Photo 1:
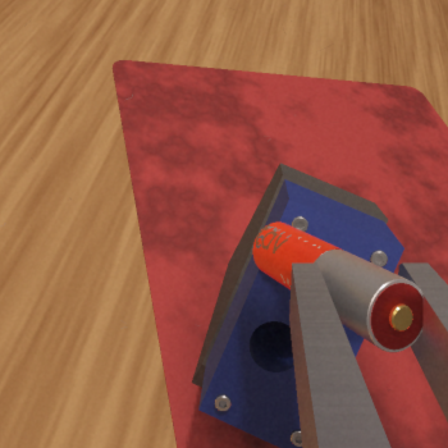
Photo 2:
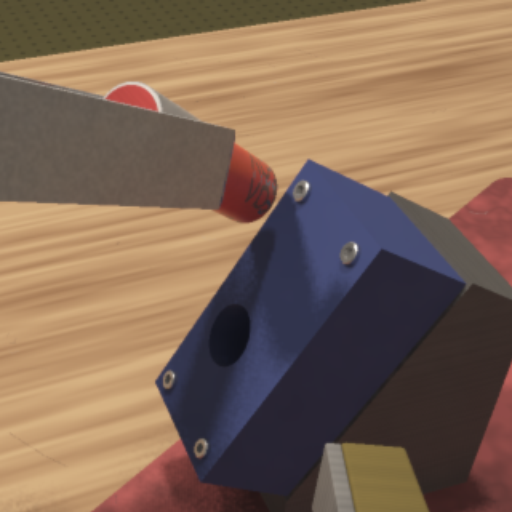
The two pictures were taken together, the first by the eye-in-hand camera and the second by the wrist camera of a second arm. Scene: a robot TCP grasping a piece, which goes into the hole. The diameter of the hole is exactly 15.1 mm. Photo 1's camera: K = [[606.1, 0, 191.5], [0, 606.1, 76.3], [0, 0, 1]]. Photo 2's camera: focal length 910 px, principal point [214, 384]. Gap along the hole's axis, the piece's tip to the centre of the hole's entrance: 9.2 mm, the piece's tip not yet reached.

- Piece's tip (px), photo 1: [275, 248]
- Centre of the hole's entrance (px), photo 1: [275, 346]
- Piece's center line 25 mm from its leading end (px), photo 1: [327, 276]
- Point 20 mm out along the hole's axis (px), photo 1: [277, 384]
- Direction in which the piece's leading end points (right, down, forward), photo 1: [-0.35, 0.00, 0.94]
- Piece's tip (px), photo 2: [248, 191]
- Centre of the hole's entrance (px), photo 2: [229, 335]
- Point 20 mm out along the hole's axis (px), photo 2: [159, 315]
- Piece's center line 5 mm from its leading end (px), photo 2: [238, 185]
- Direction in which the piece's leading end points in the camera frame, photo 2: [0.45, 0.05, 0.89]
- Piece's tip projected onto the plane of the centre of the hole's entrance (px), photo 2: [278, 204]
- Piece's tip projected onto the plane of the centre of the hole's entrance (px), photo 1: [274, 237]
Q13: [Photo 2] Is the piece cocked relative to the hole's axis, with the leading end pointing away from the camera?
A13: Yes
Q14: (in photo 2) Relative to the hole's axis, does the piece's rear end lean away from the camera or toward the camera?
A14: Toward
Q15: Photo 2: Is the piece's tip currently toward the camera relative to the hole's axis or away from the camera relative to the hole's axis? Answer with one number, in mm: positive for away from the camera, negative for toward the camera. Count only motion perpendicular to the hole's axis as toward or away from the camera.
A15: -1.4
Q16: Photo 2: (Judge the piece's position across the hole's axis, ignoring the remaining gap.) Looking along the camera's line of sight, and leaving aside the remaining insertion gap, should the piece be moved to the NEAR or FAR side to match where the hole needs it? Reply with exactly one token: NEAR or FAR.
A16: FAR
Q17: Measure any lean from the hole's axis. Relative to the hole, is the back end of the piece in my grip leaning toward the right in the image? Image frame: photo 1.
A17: Yes
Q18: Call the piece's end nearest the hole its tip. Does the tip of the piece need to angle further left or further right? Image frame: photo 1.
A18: Further right
